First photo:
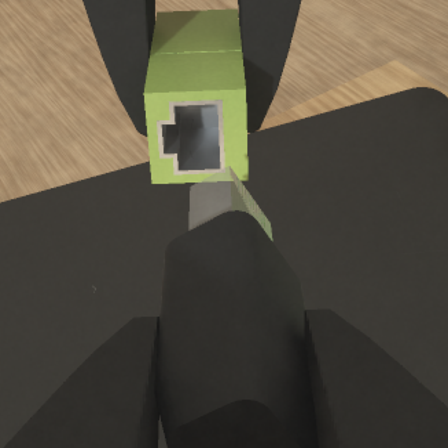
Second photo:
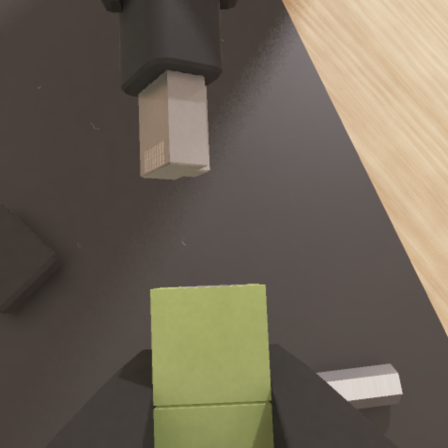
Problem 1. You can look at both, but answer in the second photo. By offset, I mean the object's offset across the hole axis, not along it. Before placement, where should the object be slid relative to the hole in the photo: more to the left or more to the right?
It should be slid more to the right.

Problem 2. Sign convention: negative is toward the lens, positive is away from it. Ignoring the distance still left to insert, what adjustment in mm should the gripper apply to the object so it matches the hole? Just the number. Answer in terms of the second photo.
-1.1

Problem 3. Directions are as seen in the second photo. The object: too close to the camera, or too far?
Too far
